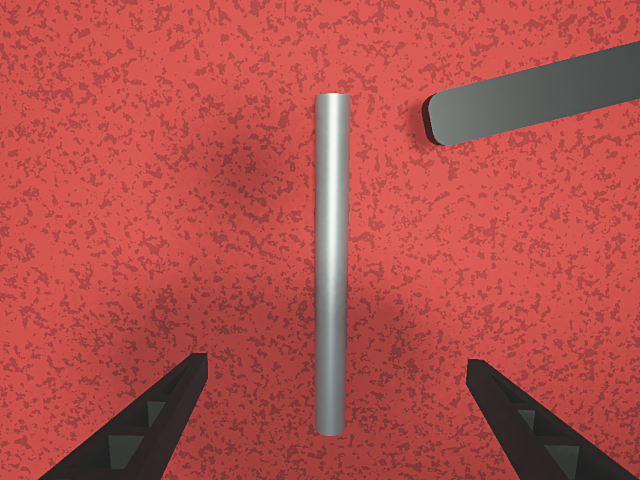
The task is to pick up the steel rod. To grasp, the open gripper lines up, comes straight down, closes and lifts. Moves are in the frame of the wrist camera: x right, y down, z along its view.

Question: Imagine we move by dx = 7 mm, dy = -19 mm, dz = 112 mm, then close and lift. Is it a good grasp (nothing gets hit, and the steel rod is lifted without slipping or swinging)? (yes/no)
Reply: yes

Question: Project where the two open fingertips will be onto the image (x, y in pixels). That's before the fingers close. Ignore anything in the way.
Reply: (273, 271) and (413, 274)

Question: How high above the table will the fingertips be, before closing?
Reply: 8 mm

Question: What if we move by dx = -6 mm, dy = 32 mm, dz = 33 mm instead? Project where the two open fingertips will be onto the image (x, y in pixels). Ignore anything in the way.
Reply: (212, 432) and (420, 436)

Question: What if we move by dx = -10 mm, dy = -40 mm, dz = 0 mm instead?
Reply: (171, 220) and (430, 226)

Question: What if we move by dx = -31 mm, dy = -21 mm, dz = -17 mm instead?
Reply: (62, 296) and (360, 303)
